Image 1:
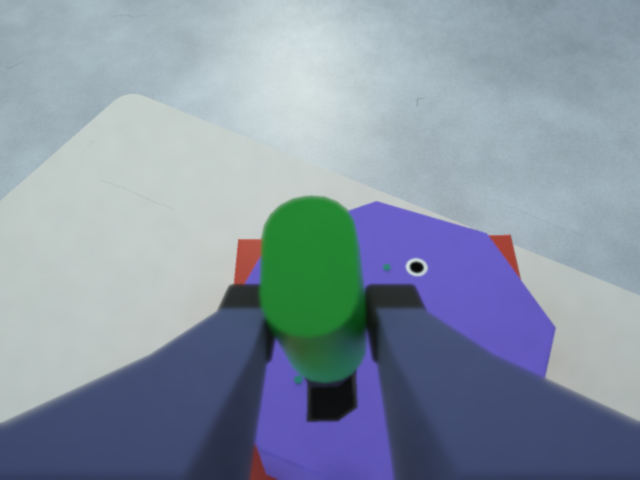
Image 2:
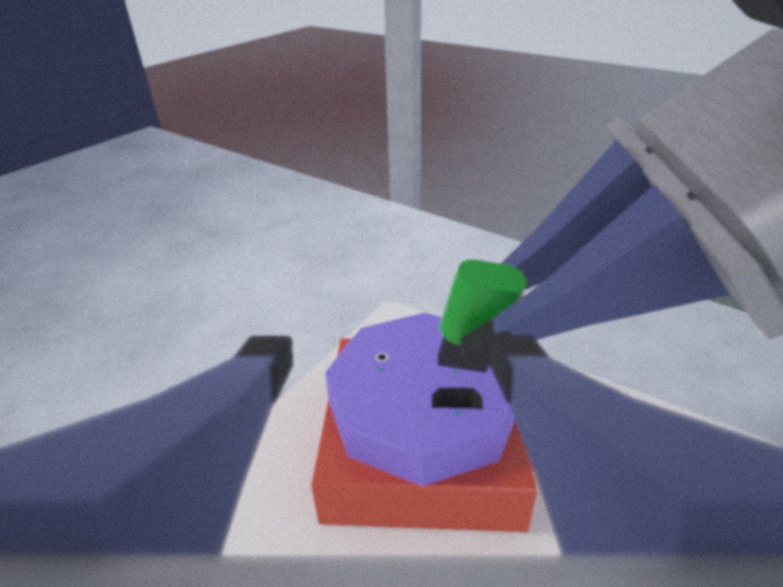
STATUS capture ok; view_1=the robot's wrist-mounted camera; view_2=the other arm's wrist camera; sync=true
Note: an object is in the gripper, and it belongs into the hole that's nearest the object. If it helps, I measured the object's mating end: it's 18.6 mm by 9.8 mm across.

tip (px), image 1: (332, 342)
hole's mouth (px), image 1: (331, 379)
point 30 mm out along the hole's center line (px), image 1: (329, 316)
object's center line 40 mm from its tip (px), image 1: (310, 268)
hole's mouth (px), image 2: (456, 397)
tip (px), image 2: (461, 360)
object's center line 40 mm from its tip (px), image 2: (490, 280)
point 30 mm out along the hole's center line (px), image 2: (460, 341)
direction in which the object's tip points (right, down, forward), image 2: [-0.16, 0.74, 0.65]
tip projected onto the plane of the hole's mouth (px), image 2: (458, 397)
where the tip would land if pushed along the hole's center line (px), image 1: (333, 382)

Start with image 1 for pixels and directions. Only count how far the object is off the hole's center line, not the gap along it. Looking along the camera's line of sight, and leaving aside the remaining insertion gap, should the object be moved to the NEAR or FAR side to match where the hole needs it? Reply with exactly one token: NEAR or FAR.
FAR

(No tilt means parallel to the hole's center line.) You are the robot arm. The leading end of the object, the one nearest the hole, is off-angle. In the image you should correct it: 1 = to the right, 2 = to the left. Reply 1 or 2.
2

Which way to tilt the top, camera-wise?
Away from the camera.

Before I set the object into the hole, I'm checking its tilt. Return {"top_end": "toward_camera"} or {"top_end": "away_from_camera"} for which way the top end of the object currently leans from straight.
{"top_end": "toward_camera"}

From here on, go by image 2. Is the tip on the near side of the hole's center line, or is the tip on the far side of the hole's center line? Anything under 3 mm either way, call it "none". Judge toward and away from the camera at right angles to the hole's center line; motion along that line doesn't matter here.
none

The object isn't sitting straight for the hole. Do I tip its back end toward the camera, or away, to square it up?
Away

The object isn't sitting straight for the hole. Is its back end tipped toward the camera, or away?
Toward
